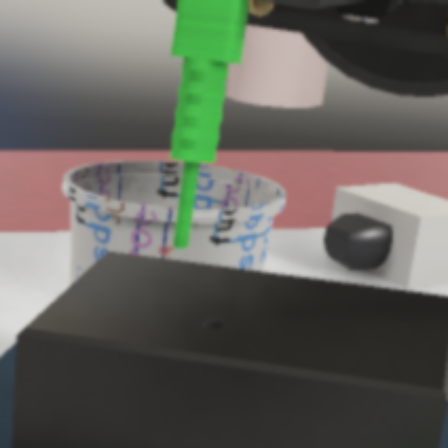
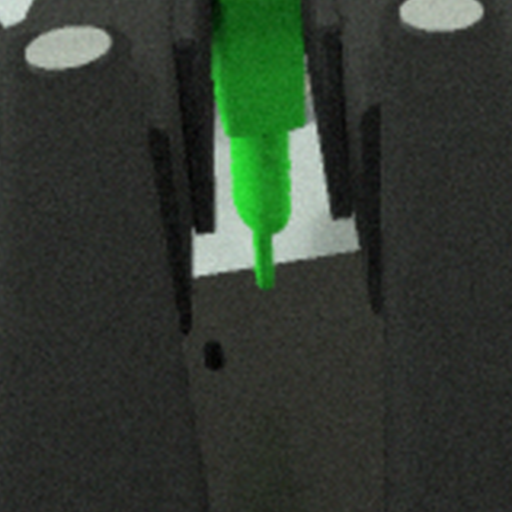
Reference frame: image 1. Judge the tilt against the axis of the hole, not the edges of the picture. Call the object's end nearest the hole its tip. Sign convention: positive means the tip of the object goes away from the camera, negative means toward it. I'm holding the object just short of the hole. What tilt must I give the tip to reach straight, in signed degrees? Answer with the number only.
7.3

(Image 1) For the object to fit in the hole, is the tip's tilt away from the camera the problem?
No

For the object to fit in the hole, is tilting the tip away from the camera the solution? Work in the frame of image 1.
Yes

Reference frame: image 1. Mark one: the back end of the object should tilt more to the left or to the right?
left

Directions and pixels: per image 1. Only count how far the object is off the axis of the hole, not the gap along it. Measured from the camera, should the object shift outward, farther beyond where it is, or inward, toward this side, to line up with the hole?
Inward

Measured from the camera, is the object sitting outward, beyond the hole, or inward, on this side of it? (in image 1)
Outward

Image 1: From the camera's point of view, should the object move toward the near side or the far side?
Toward the near side.

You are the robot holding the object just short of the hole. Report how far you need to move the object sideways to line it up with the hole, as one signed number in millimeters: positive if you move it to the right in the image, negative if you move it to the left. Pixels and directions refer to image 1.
+5.0 mm

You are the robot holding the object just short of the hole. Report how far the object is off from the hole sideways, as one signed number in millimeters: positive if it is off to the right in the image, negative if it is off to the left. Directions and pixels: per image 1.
-5.0 mm
